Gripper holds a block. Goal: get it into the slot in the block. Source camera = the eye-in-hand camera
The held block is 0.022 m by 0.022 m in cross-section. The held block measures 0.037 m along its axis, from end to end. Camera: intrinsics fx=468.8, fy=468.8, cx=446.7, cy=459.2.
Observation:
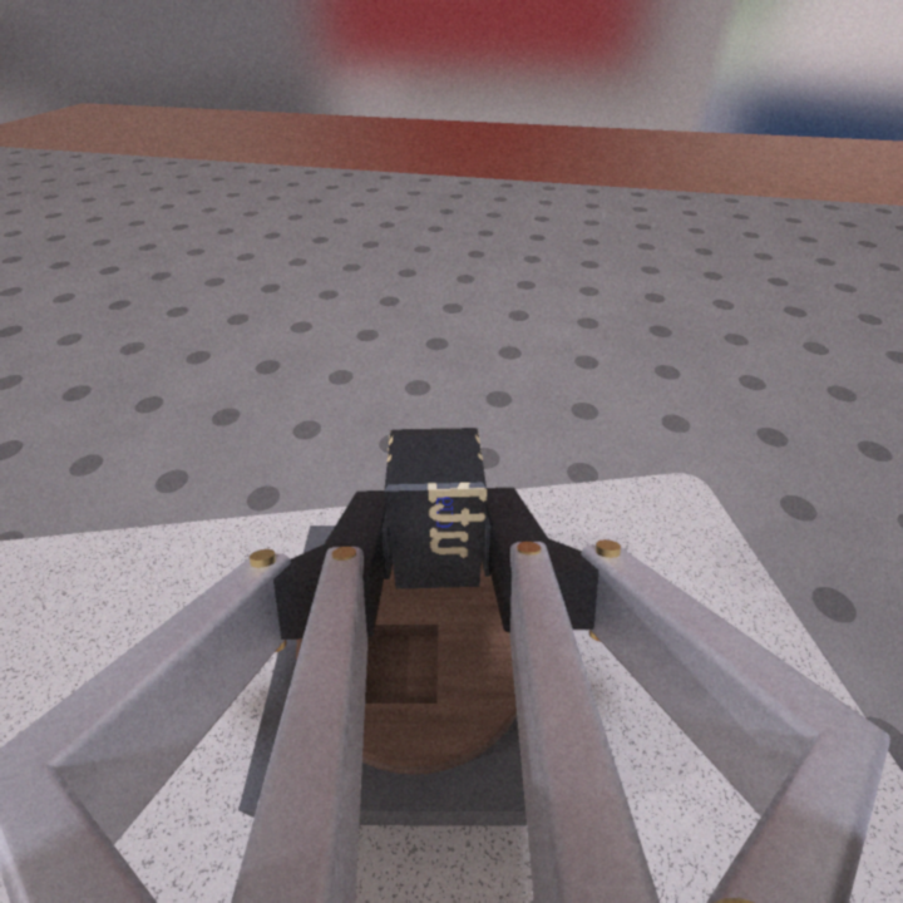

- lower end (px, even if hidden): (437, 556)
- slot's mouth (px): (399, 661)
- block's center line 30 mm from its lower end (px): (435, 476)
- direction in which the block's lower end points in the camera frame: [0.00, 0.77, 0.64]
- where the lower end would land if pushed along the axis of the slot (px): (439, 626)
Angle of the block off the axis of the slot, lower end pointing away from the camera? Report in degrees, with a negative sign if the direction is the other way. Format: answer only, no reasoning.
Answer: -6
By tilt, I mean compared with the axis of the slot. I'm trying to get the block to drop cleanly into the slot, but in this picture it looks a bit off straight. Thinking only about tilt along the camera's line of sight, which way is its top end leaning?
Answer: Away from the camera
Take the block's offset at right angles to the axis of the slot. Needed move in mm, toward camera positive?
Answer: 9.9 mm
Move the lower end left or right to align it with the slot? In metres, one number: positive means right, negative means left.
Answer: -0.0149
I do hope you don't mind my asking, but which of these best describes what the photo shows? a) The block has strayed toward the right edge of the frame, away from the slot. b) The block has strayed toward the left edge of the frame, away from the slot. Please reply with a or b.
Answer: a
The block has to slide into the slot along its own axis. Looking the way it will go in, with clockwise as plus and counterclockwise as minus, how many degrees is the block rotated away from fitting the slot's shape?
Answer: -2°
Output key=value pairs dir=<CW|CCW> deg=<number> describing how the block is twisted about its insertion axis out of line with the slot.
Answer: dir=CCW deg=2
